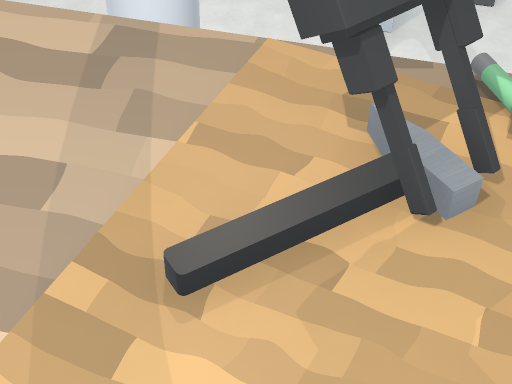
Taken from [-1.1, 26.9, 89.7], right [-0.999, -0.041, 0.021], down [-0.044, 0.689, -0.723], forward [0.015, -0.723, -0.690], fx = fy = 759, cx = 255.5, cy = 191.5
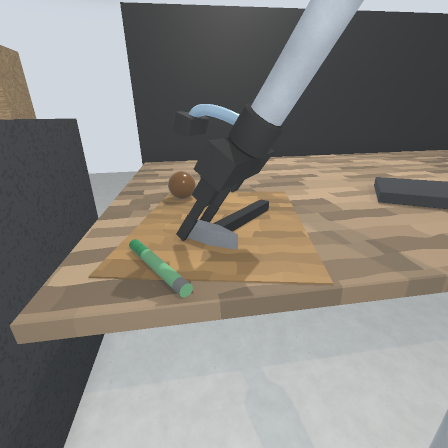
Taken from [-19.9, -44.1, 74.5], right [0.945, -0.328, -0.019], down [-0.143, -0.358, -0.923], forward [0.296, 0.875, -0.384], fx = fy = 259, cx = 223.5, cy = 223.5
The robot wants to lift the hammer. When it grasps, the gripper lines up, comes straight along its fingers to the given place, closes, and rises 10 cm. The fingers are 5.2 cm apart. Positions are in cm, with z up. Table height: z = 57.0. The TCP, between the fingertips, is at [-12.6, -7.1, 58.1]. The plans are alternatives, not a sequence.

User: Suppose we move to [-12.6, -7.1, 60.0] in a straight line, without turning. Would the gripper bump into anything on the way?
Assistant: No.

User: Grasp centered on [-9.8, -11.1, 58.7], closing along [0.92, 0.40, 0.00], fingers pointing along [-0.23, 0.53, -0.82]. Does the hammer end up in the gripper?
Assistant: Yes.

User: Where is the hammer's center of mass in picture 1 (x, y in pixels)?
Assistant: [411, 169]

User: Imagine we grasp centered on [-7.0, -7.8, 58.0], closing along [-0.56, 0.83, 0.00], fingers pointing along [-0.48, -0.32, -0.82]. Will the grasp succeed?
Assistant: Yes.

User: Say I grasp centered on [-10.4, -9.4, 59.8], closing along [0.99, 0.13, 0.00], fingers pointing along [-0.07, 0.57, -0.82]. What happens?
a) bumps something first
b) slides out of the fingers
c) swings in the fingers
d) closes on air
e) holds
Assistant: b

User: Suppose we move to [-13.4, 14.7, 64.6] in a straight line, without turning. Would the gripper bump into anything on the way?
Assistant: Yes

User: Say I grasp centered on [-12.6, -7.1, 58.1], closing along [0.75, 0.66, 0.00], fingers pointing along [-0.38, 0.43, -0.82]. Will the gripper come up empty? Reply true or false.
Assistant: false

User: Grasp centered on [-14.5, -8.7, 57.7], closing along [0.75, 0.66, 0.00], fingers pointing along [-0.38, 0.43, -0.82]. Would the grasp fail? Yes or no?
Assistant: Yes

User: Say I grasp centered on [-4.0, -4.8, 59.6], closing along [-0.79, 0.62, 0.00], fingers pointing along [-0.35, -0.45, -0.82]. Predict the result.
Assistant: The fingers miss it, and close on air.

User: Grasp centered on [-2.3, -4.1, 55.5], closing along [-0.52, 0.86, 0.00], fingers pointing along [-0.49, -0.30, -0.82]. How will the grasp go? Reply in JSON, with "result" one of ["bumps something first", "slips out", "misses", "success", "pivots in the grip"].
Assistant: {"result": "bumps something first"}

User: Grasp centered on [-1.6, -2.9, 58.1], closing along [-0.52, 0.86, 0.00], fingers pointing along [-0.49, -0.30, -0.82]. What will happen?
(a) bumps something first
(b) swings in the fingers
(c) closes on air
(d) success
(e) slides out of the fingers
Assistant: b

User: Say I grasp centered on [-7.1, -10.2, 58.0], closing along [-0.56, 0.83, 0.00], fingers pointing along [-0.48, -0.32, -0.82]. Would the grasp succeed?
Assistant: No.

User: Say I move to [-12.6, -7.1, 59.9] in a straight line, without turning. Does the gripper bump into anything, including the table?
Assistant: No.

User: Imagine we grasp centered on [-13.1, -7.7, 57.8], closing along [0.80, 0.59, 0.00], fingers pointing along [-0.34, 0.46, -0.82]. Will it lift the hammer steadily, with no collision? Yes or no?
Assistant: Yes
